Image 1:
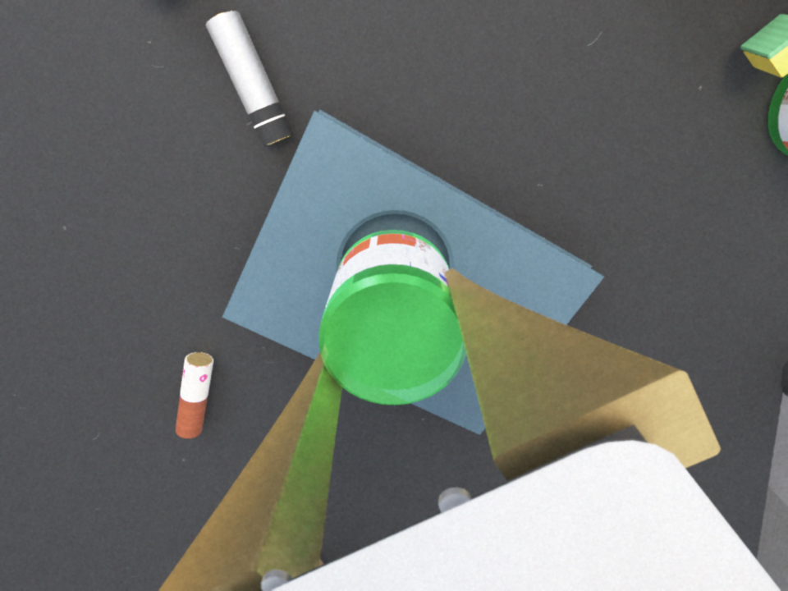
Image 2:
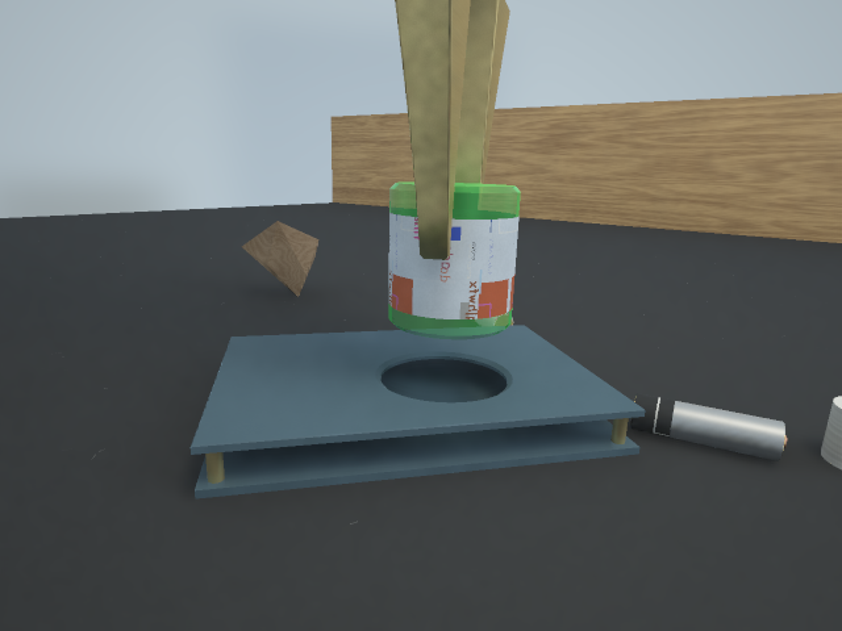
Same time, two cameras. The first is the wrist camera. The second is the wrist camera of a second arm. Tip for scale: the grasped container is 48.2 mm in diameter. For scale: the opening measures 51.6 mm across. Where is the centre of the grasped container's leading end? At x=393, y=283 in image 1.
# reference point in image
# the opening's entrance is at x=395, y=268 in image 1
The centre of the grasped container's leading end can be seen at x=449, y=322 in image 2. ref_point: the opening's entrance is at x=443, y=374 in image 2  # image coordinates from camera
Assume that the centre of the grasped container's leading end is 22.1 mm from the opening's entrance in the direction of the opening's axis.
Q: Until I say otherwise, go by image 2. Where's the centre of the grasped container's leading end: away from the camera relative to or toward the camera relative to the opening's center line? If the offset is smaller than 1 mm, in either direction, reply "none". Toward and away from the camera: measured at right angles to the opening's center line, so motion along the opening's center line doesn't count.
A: none
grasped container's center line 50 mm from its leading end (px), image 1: x=393, y=341
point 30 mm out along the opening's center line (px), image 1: x=395, y=293
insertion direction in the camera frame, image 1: [0.00, -0.40, 0.92]
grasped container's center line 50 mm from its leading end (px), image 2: x=454, y=193
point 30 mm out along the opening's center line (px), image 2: x=446, y=302
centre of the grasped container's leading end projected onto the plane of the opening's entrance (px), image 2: x=447, y=374
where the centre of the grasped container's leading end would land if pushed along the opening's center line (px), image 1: x=393, y=265
